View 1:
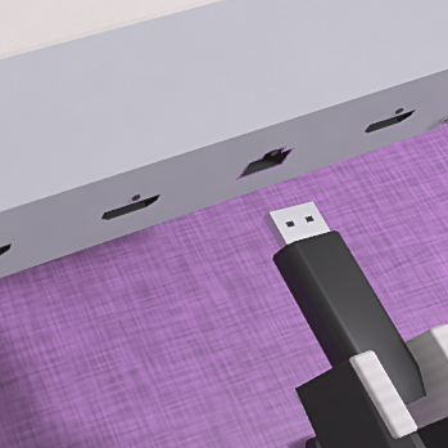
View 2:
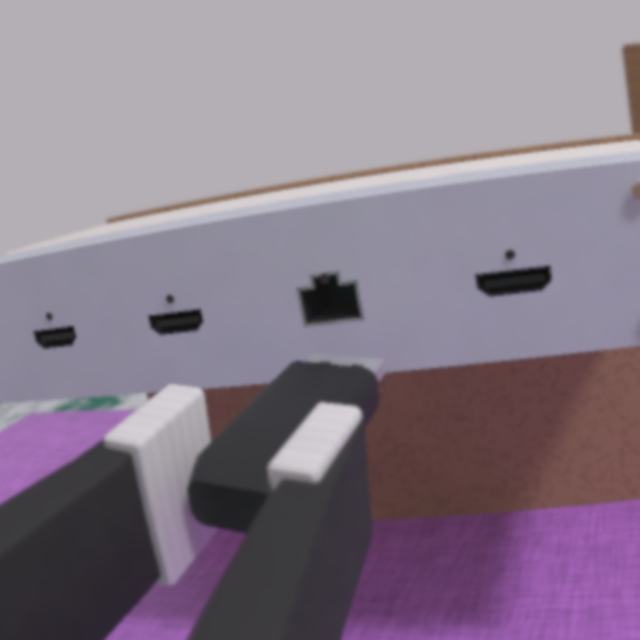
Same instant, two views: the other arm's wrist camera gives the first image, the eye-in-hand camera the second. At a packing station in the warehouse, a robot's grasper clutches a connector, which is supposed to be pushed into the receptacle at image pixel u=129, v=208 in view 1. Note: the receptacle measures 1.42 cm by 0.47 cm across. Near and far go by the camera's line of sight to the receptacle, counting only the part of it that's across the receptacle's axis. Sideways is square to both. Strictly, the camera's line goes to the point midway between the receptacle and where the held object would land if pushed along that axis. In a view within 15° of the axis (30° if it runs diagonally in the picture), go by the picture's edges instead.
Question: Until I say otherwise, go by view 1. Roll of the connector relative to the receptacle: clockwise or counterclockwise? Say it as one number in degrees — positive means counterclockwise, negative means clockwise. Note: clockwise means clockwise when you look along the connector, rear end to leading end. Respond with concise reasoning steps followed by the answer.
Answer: Across its leading end, its midline runs from (263, 215) to (306, 205)
Matched to the receptacle, that would run from (260, 218) to (309, 202)
So it's rolled about 11° clockwise
=> -11

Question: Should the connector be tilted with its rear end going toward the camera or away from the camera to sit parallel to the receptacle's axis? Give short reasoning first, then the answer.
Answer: If it were straight, the connector would be seen about 75° from end-on
It's seen about 76° from end-on
Its rear end leans 76 - 75 = 1° away from the camera, so its leading end points toward the camera
=> Toward

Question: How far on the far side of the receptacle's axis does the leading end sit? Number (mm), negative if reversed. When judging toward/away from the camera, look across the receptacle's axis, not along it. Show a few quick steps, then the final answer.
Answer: View 1: leading end at (285, 210), receptacle at (129, 208)
View 2: leading end at (349, 367), receptacle at (176, 322)
Let g be the gap along the axis, d the offset away from view 1's camera, and s the offset to the right in view 1
s ≈ 30.0 mm
In view 1 it looks 17.7 mm out along the axis: 0.94 g + 0.34 d - 0.03 s = 17.7
In view 2 it looks 21.9 mm across the axis (down is positive): 0.97 d - 0.24 s = 21.9
Solving: g = 8.9 mm, d = 30.0 mm
=> 30.0

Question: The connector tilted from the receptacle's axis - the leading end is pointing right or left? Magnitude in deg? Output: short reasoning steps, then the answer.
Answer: Leading end at (285, 210)
30 mm back along its center line: (351, 325)
If it were straight, that would be at (357, 322)
The difference has a component of 6.5 px left
At about 4.6 px/mm, that's 6.5 / 4.6 = 1.4 mm
Its rear end leans asin(1.4 / 30) = 3° that way, so its leading end points right
=> 3 deg right

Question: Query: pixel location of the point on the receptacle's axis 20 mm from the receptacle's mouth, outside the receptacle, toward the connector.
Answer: (173, 287)

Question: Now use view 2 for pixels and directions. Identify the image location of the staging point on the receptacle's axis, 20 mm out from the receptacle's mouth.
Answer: (124, 351)

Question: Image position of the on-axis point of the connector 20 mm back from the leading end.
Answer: (310, 413)

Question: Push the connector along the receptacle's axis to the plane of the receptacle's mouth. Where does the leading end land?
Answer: (362, 352)

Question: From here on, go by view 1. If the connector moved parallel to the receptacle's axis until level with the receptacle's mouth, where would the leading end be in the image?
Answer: (265, 180)
